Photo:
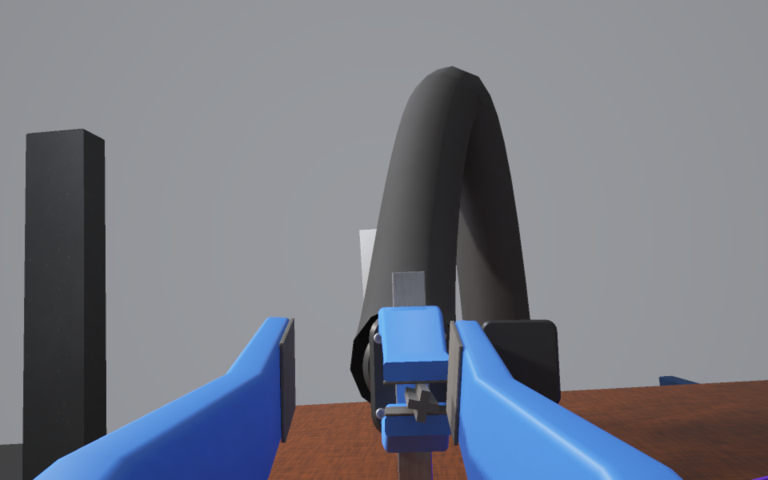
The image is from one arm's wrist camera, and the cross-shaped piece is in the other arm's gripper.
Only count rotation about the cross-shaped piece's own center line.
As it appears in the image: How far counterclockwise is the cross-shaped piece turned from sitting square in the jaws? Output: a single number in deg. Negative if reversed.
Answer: -12.1
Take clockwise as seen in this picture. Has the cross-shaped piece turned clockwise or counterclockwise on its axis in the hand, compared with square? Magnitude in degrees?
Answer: Clockwise, 12.1°
